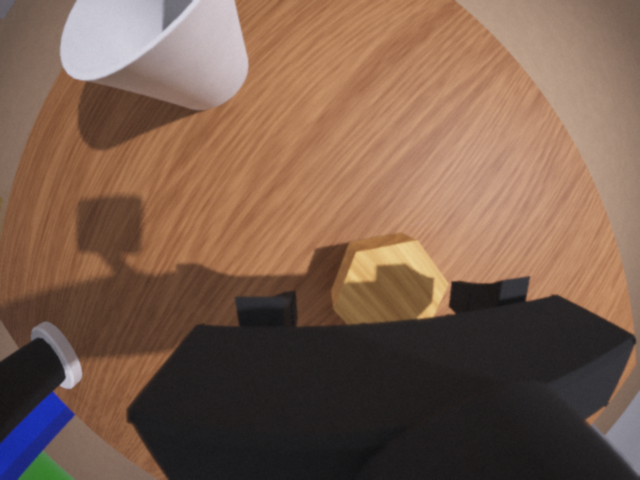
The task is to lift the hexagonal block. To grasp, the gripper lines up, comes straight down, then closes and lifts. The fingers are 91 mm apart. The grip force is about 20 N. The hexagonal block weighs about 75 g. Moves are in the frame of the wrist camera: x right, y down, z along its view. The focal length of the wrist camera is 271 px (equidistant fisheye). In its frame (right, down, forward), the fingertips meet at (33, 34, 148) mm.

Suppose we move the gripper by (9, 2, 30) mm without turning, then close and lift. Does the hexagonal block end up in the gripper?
Yes

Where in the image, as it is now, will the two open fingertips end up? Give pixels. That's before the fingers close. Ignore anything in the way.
(313, 297) and (441, 288)

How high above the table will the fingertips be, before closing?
18 mm

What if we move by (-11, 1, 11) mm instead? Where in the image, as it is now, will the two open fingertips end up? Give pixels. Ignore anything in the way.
(279, 301) and (425, 293)

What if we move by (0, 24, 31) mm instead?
(301, 328) and (428, 319)

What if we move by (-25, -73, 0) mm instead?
(252, 175) and (410, 170)

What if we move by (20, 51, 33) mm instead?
(330, 361) and (448, 348)

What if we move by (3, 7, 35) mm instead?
(305, 302) and (431, 294)

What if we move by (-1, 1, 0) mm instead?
(294, 305) and (447, 295)

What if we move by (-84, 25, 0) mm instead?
(169, 334) and (310, 340)
